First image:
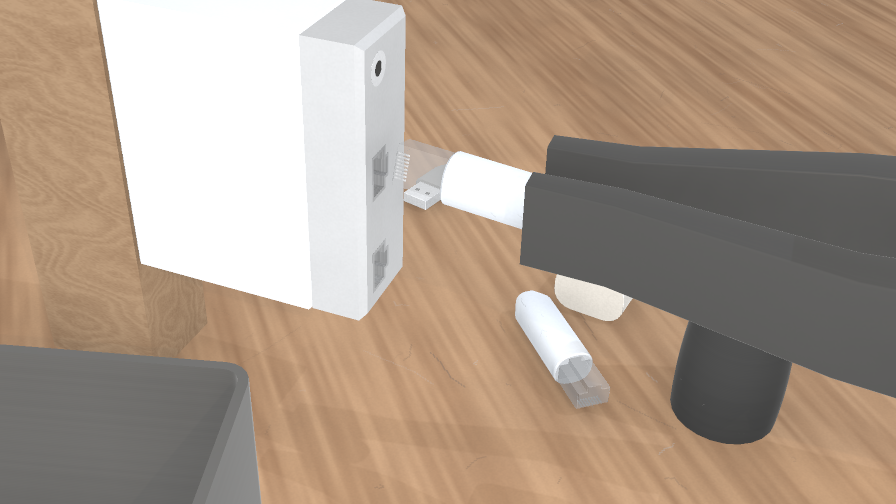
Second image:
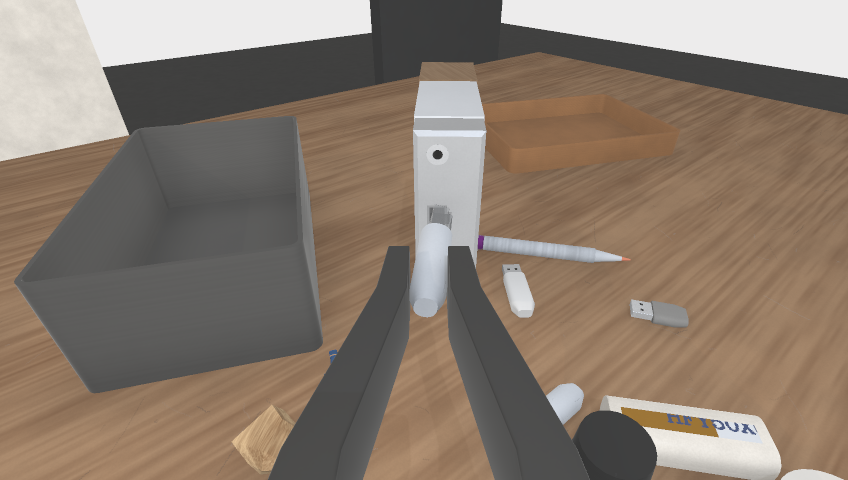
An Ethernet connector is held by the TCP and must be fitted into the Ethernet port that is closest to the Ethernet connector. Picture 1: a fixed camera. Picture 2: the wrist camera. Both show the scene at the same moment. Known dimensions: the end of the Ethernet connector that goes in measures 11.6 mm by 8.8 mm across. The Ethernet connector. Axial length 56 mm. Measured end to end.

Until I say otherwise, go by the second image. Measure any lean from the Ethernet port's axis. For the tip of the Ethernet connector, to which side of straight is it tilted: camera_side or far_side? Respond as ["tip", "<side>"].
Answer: ["tip", "camera_side"]

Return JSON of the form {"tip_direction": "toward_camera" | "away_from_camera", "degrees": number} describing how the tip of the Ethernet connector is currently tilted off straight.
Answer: {"tip_direction": "toward_camera", "degrees": 3}

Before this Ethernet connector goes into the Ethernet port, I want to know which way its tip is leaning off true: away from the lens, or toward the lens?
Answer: Toward the lens

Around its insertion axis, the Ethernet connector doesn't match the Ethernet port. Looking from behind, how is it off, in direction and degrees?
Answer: Clockwise by 13°

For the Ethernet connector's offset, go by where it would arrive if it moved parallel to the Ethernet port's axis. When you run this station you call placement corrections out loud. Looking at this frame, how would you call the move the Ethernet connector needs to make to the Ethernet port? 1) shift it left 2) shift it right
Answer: 1

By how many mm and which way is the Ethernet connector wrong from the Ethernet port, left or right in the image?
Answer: 1 mm right

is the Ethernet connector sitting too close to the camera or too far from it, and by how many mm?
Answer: too close to the camera, 5 mm

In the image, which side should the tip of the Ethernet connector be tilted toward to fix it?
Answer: Left
